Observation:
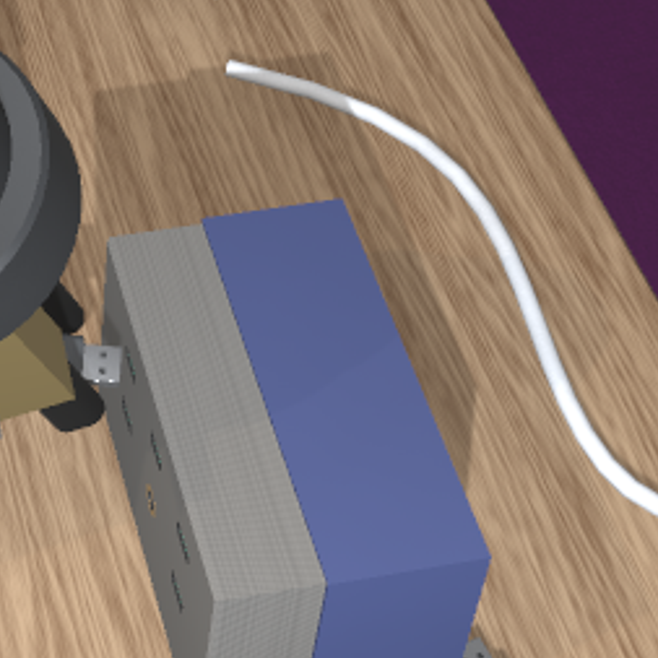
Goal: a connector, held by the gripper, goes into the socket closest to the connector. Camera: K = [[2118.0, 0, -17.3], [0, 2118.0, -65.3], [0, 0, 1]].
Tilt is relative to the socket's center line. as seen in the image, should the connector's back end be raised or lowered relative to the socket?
it should be lowered.

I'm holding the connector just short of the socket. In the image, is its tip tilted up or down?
Down

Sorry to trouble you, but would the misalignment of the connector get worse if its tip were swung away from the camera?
No
